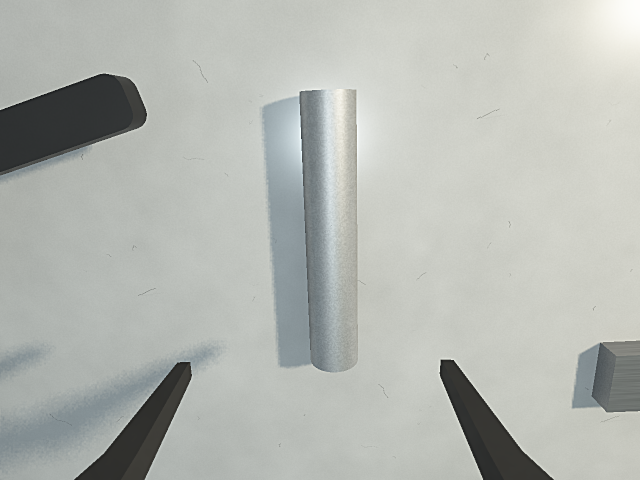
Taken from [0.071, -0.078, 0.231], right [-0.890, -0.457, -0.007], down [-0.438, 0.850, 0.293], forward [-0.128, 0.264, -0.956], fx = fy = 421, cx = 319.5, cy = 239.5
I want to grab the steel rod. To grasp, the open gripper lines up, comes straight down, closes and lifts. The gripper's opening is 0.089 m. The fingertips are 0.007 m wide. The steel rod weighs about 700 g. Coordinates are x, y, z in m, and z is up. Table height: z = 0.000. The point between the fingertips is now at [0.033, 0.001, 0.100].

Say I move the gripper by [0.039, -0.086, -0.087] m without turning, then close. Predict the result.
It swings in the fingers, since they grip too far from its center of mass.

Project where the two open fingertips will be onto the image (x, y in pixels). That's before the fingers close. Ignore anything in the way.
[235, 98] and [417, 95]

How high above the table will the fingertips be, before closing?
0.013 m
